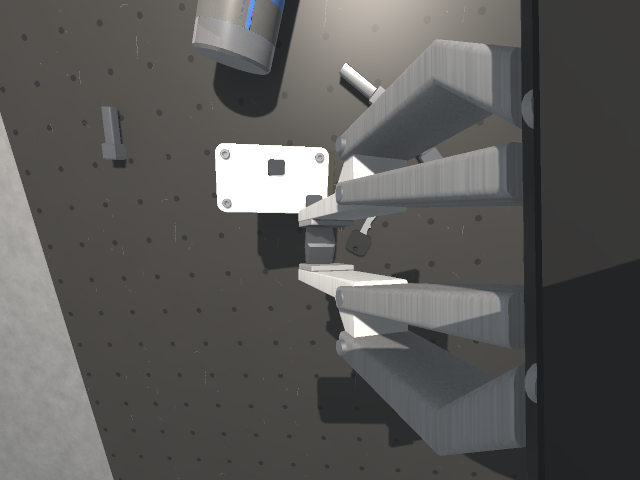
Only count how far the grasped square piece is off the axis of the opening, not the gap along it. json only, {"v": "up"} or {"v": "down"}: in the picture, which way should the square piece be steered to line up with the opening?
{"v": "up"}
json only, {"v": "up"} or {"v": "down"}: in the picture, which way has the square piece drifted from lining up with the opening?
{"v": "down"}
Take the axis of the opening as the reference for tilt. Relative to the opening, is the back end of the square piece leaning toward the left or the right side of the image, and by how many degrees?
Toward the left side, 2 degrees
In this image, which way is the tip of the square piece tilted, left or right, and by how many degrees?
Right, 2 degrees
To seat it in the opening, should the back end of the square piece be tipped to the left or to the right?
right
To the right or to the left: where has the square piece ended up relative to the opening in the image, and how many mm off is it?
To the right, 19.6 mm
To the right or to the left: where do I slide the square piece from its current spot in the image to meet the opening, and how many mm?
To the left, 19.6 mm
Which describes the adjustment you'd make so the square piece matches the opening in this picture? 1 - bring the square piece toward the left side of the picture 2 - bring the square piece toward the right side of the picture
1
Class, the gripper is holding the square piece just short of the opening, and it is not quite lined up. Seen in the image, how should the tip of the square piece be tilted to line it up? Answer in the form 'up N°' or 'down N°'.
down 26°
